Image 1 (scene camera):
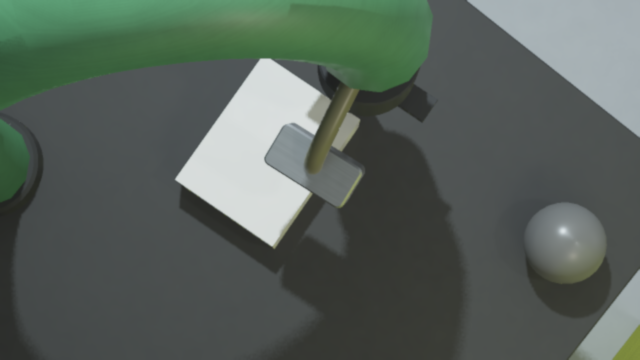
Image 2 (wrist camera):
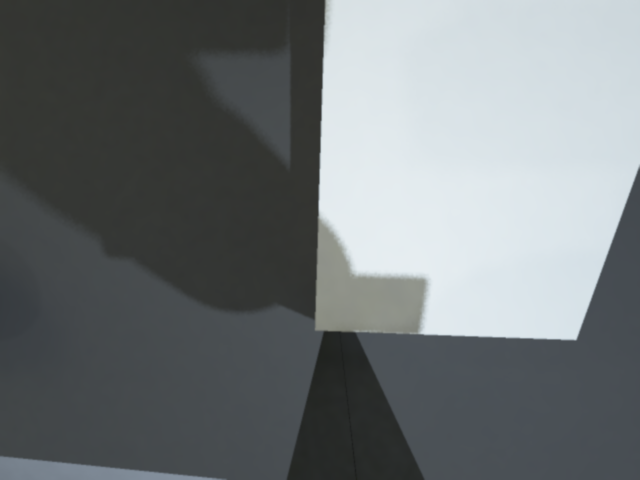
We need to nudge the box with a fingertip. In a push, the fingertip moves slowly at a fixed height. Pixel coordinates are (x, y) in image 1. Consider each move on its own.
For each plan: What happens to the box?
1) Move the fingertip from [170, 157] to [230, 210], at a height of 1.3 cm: It slides, and turns counterclockwise by about 30° (seen from above).
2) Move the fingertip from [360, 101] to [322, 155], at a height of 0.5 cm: It slides, and turns clockwise by about 15° (seen from above).
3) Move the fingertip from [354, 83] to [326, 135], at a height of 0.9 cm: It slides, and turns clockwise by about 10° (seen from above).
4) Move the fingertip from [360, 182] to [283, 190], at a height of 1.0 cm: It slides, and turns clockwise by about 20° (seen from above).
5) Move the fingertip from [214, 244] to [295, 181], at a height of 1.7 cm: It slides, and turns counterclockwise by about 20° (seen from above).
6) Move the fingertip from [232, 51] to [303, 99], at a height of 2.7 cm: It slides, and turns clockwise by about 30° (seen from above).
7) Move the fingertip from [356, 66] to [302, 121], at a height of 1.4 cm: It slides along with almost no turn.
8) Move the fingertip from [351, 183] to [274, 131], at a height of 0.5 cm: It slides, and turns counterclockwise by about 25° (seen from above).
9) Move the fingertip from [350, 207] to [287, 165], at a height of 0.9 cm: It slides along with almost no turn.
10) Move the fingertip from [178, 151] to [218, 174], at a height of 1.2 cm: It slides, and turns counterclockwise by about 15° (seen from above).
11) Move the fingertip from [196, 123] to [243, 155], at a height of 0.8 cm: It slides, and turns counterclockwise by about 5° (seen from above).
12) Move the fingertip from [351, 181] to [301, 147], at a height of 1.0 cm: It slides, and turns counterclockwise by about 10° (seen from above).
